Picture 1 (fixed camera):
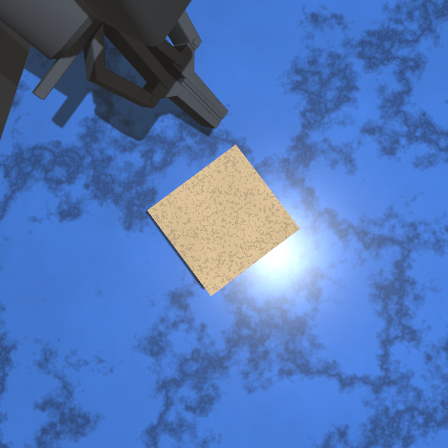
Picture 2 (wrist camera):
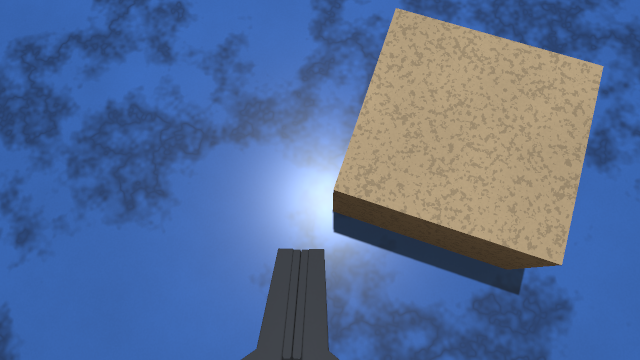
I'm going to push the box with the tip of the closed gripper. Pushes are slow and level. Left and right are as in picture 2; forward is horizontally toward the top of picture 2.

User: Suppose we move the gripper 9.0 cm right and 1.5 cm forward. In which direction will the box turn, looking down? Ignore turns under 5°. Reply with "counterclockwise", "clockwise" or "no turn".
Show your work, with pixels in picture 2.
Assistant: The push goes from [302, 271] to [556, 227].
In picture 2, it goes mostly right.
The center of mass is at [454, 146]. Projected to the push's height, it's at [457, 142].
The push's line passes below the center of mass.
Pushing right, below the center of mass, turns it counterclockwise.
Answer: counterclockwise
